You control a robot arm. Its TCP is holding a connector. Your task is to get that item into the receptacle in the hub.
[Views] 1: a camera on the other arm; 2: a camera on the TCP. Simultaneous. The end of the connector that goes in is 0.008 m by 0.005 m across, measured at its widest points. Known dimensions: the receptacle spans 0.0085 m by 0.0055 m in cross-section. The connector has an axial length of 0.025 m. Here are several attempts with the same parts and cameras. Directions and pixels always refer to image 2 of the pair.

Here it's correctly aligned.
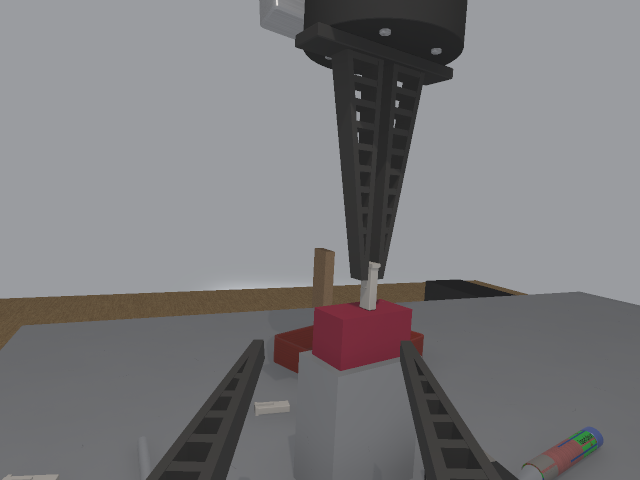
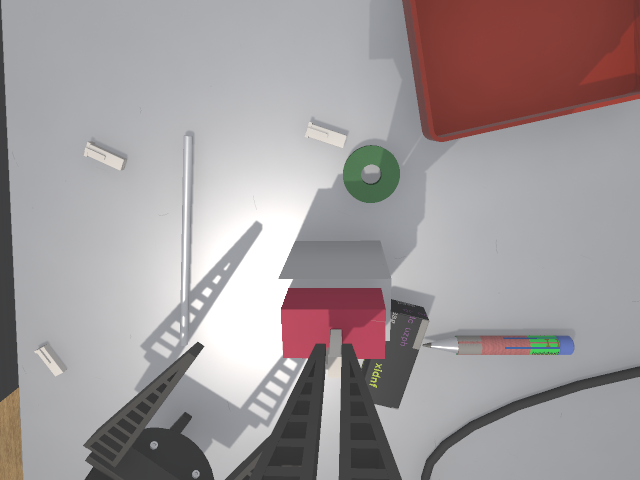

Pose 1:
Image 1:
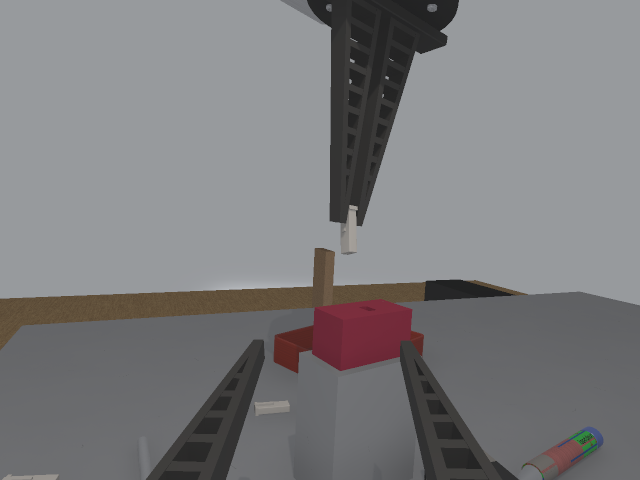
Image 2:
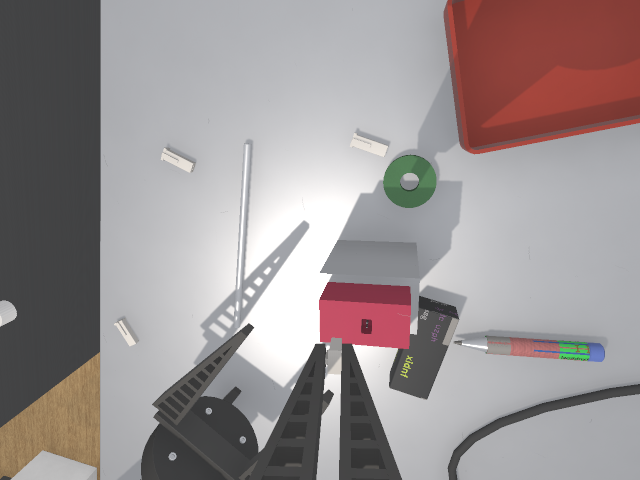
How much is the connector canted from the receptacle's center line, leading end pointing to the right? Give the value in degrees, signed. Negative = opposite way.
-4
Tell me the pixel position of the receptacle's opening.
(366,326)

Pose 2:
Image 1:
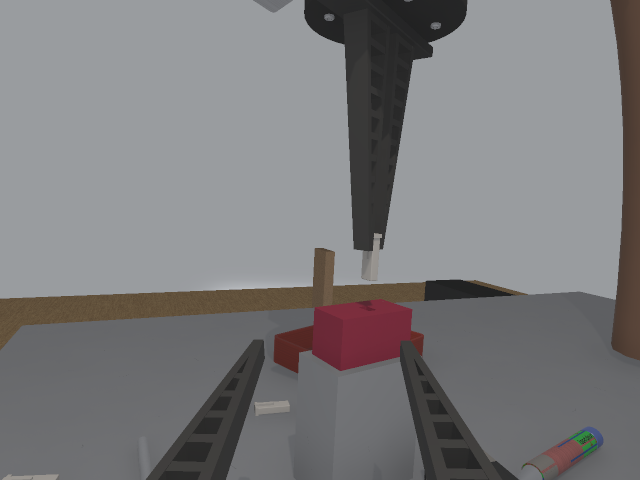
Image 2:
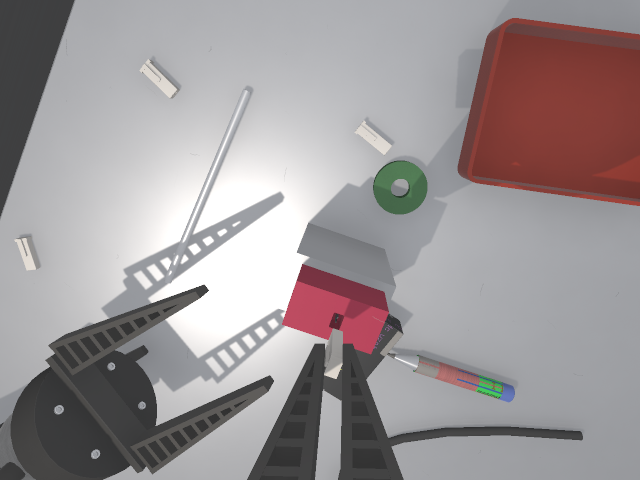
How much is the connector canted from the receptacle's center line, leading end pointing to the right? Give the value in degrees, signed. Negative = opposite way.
0
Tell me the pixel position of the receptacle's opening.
(336,321)
